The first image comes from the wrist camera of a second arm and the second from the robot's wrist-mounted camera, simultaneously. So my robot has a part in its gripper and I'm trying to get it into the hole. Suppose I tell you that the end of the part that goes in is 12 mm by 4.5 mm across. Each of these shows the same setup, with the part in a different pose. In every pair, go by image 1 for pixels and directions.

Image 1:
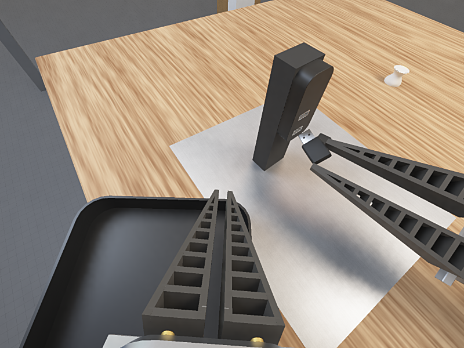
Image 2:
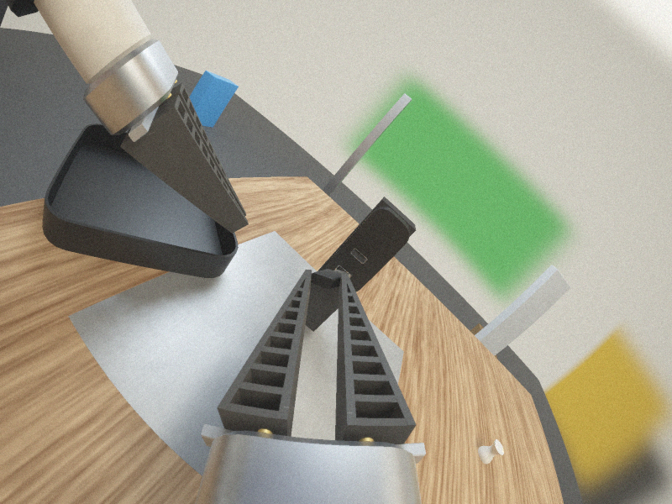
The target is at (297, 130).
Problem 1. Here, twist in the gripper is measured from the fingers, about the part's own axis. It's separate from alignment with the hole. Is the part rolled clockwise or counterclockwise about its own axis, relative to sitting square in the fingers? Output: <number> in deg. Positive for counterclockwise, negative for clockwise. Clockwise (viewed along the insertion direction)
-5
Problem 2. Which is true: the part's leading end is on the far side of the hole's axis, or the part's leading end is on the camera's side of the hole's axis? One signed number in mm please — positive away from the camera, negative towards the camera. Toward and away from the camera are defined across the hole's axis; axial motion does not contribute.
-1.5
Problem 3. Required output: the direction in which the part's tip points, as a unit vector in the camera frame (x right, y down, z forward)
[-0.33, -0.81, 0.48]

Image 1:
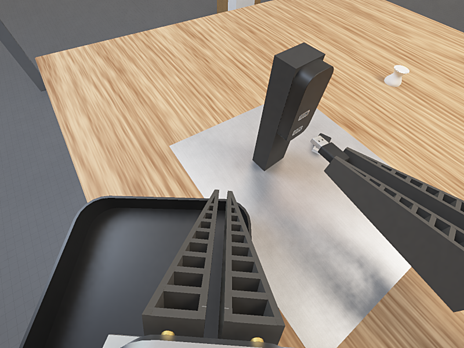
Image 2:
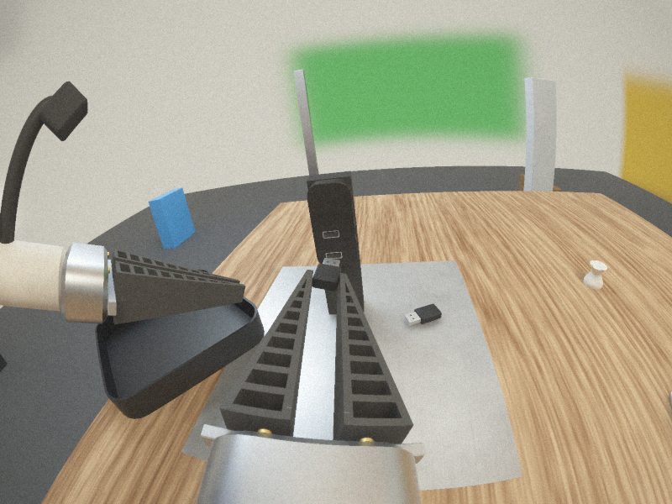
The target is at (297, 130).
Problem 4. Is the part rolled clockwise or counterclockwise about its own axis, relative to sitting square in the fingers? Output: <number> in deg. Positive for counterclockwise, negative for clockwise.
0
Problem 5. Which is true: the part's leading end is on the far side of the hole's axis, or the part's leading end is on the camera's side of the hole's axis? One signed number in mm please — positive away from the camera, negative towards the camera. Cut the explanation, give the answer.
-3.2
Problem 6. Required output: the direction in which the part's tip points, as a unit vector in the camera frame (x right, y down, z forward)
[-0.56, -0.71, 0.43]

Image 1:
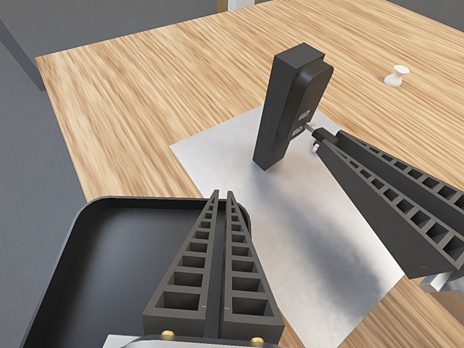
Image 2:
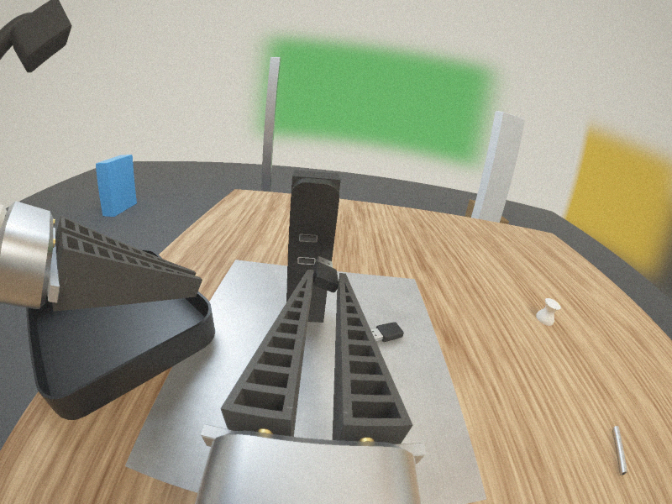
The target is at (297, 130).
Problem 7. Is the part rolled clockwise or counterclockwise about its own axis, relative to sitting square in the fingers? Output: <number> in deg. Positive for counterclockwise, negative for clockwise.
-22
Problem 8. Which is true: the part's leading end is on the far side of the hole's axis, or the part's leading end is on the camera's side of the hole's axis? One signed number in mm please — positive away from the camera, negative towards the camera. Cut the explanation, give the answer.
+9.0
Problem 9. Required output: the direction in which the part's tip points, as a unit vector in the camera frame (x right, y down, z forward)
[-0.63, -0.67, 0.40]

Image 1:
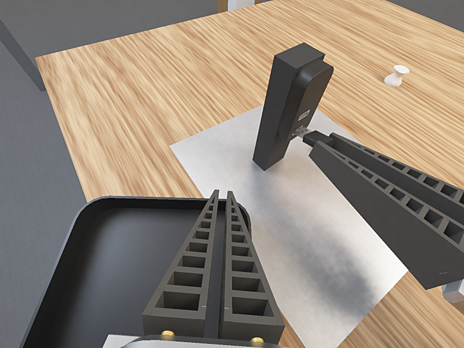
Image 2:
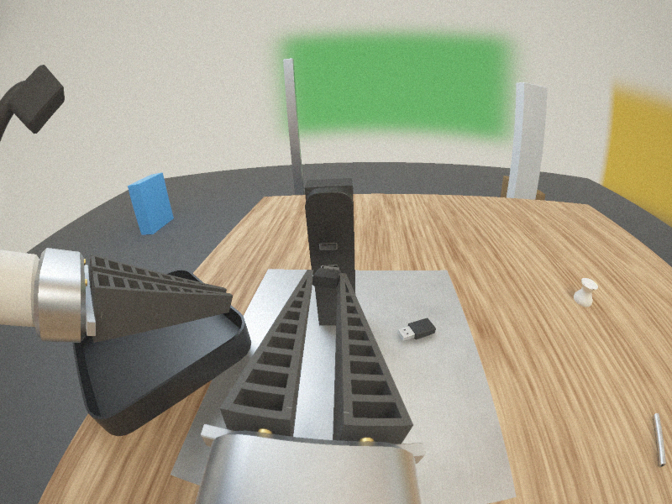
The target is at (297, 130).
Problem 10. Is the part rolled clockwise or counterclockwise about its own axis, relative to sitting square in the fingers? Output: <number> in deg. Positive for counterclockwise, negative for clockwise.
+2
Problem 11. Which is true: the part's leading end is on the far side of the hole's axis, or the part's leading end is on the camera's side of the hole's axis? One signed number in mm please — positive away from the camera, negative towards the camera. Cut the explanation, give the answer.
+1.2
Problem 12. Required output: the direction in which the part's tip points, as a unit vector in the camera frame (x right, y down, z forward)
[-0.52, -0.53, 0.67]

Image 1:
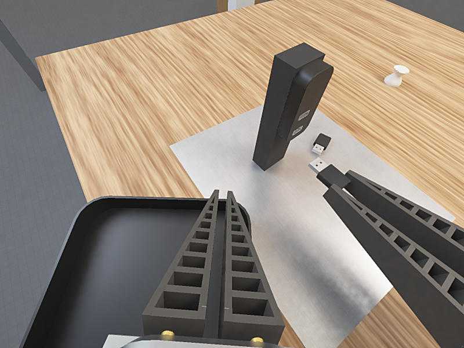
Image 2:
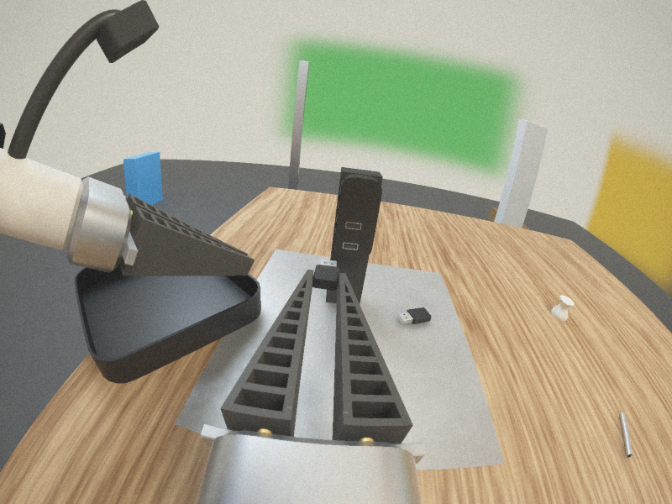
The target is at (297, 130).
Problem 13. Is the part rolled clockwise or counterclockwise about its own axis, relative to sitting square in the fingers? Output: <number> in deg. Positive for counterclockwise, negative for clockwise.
0
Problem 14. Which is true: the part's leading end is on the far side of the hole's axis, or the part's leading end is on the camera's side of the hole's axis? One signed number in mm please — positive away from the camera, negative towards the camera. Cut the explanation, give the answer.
-12.3
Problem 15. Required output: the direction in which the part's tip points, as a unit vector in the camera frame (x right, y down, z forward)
[-0.59, -0.68, 0.44]

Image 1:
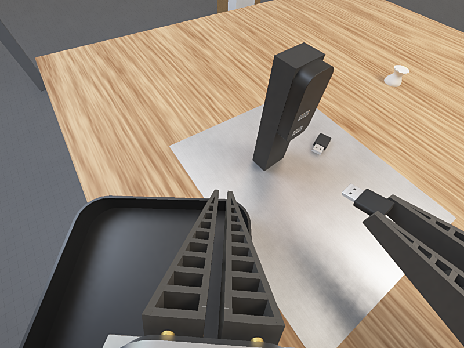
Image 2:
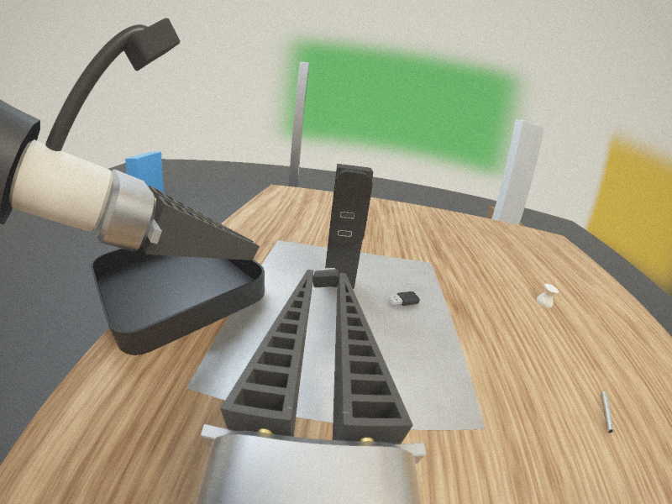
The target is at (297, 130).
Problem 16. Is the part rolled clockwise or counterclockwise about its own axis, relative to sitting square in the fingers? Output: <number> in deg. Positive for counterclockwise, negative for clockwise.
+11
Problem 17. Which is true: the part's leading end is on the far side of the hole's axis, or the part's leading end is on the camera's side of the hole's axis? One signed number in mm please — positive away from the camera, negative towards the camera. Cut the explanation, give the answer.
-6.8
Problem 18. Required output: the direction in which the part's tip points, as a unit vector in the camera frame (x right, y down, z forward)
[-0.59, -0.48, 0.65]
